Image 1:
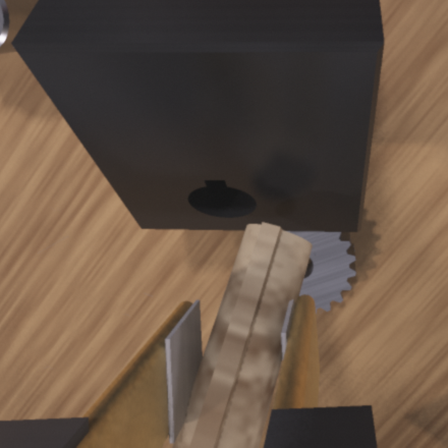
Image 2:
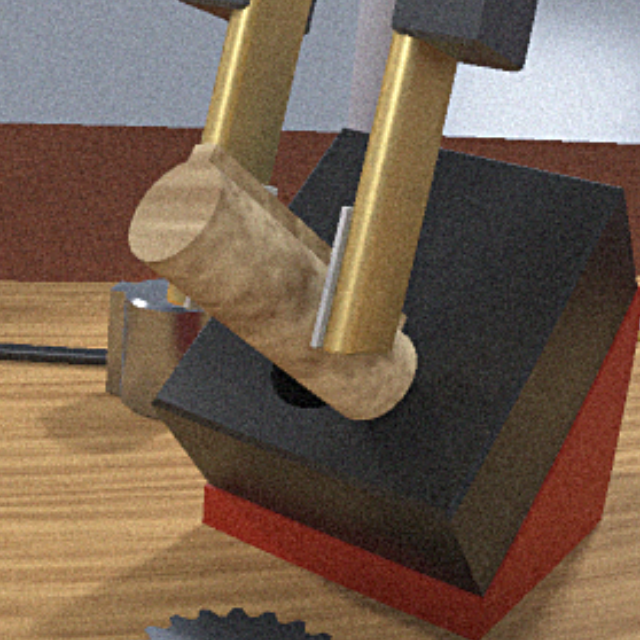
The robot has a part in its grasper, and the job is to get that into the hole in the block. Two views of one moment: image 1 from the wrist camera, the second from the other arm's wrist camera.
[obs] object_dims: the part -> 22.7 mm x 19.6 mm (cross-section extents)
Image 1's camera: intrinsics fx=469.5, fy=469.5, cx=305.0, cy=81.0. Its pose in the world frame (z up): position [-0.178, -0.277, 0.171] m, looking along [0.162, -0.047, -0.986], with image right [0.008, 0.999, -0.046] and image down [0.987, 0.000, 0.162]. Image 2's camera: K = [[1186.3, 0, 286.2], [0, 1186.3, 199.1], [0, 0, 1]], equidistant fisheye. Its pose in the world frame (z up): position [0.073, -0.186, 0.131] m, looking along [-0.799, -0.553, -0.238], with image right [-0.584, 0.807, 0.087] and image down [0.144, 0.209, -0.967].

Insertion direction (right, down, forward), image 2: [0.30, 0.66, 0.69]
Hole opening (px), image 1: x=222, y=202

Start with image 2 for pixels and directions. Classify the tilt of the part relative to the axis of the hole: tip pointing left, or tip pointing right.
Right

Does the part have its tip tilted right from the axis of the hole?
Yes
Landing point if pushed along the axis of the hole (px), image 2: x=384, y=399
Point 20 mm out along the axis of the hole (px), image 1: x=211, y=271
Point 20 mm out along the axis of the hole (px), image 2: x=288, y=310
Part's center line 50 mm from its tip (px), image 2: x=210, y=240
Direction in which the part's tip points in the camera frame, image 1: [0.27, -0.84, 0.47]
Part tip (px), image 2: x=373, y=374
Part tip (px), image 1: x=279, y=236
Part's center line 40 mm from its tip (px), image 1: x=230, y=397

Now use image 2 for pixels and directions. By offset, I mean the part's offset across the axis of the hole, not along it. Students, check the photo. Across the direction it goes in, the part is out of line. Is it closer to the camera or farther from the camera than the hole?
Closer

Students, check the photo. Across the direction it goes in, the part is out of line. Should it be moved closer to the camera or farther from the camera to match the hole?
Farther

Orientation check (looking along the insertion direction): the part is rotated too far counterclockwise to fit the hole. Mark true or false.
True
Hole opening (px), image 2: x=317, y=367

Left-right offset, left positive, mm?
-9.4 mm

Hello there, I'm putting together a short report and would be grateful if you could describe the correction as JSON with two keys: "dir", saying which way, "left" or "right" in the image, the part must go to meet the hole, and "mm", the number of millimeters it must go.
{"dir": "left", "mm": 9.4}
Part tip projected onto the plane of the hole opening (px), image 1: x=281, y=206

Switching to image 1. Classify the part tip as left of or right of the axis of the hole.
Right

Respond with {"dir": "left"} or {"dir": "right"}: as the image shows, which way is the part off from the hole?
{"dir": "right"}

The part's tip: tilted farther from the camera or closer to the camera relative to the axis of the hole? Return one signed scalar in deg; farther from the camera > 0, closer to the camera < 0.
-14

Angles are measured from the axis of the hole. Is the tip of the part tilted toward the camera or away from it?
toward
